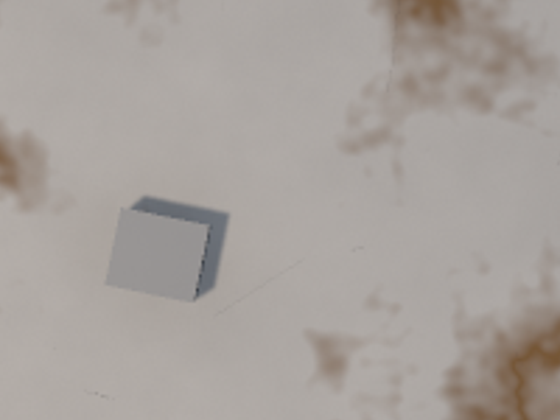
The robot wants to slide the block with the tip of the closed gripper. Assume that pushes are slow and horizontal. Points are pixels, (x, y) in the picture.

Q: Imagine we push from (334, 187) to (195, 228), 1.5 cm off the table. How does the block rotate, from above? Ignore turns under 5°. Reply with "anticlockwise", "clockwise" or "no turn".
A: anticlockwise
